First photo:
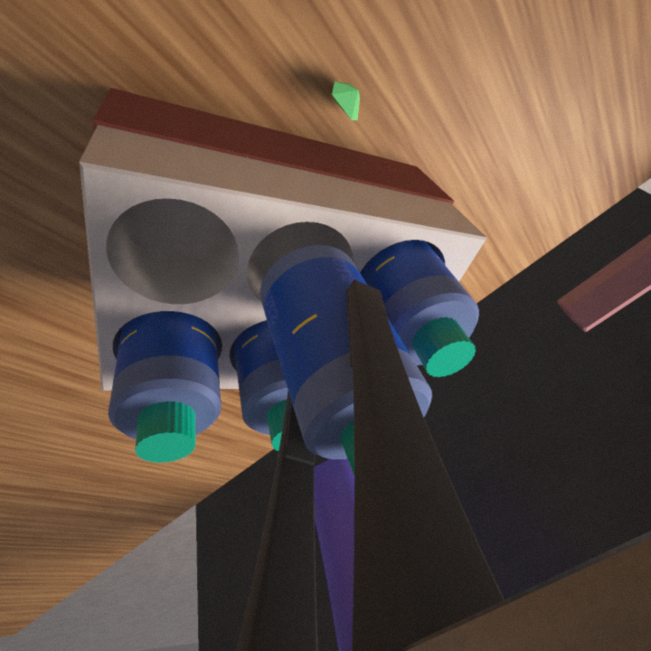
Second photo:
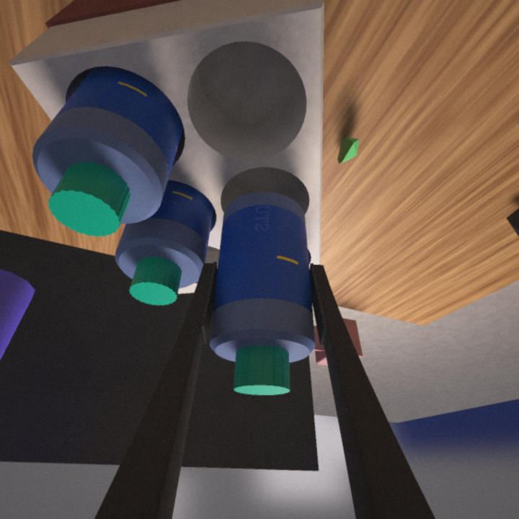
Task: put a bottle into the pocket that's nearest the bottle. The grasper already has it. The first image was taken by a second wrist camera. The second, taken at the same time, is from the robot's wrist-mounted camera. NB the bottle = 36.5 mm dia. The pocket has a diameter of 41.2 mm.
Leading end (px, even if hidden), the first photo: (308, 284)
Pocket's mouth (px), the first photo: (301, 271)
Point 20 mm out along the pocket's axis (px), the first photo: (313, 304)
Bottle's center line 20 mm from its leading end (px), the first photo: (325, 321)
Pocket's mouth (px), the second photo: (264, 204)
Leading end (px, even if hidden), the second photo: (264, 217)
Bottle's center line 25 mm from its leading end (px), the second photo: (263, 264)
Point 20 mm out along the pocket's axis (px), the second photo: (264, 236)
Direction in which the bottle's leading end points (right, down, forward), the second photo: [0.02, -0.84, 0.54]
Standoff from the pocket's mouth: 8 mm
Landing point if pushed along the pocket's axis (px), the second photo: (264, 205)
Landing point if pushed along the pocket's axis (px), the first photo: (303, 272)

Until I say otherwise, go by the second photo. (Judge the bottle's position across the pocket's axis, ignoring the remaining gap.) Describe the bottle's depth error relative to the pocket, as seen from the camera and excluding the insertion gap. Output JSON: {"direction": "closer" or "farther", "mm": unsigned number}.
{"direction": "farther", "mm": 1}

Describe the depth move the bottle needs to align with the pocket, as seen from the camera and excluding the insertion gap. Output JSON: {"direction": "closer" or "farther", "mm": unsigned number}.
{"direction": "closer", "mm": 1}

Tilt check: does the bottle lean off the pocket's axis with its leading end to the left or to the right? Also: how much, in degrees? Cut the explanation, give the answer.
0 deg

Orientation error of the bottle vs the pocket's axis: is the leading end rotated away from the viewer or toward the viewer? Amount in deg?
4 deg toward

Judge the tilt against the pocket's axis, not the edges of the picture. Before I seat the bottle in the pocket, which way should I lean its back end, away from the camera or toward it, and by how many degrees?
Toward the camera, by 4 degrees.
